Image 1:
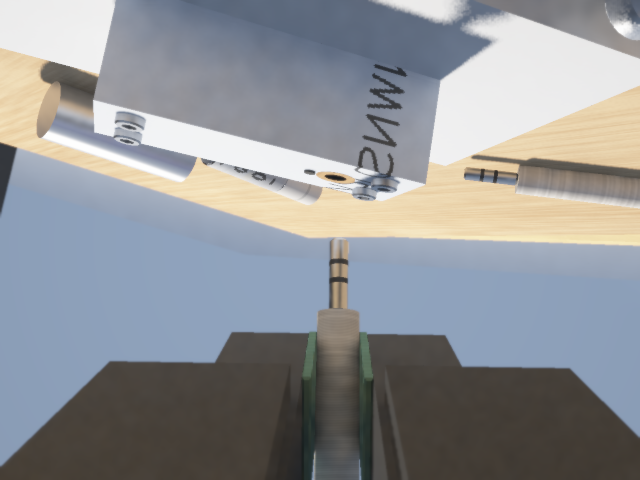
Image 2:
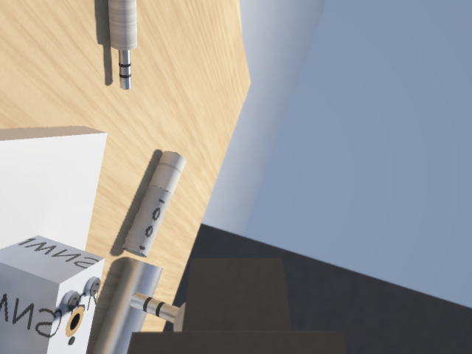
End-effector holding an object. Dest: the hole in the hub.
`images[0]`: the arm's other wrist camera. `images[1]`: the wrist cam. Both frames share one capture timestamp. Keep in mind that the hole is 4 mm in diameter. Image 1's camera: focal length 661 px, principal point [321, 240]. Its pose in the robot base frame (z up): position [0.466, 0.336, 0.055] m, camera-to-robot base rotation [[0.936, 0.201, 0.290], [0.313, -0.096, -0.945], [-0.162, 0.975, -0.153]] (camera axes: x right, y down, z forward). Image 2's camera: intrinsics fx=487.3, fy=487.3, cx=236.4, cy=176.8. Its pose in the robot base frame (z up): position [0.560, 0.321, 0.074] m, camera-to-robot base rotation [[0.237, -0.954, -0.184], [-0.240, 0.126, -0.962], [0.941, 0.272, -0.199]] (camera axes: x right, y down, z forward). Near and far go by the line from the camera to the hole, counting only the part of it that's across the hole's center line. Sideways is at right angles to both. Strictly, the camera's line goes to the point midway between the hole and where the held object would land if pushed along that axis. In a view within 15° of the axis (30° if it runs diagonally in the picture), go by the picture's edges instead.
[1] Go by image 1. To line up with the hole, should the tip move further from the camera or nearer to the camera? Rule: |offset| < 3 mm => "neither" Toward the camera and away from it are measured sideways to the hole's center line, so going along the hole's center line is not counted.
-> nearer

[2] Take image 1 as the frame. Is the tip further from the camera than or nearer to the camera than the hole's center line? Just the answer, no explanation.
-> further

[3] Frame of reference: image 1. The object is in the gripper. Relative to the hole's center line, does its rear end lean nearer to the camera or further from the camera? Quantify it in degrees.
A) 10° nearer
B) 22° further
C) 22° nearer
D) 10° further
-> A

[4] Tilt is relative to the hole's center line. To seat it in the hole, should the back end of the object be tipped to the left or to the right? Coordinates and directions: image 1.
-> left

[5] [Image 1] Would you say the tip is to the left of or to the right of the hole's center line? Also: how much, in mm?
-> 2 mm right
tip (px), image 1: [339, 239]
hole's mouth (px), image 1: [335, 177]
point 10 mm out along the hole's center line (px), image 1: [326, 233]
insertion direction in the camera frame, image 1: [0.16, -0.97, 0.15]
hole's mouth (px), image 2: [74, 321]
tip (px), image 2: [133, 298]
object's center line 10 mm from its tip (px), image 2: [168, 312]
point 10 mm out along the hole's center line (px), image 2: [114, 336]
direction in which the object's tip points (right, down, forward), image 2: [-0.89, -0.21, 0.40]
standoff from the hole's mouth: 9 mm
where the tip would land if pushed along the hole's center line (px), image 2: [99, 286]
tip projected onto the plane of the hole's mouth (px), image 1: [346, 192]

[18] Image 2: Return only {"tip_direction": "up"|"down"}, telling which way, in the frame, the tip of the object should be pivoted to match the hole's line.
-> {"tip_direction": "down"}

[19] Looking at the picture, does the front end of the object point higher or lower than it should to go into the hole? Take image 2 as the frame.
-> higher
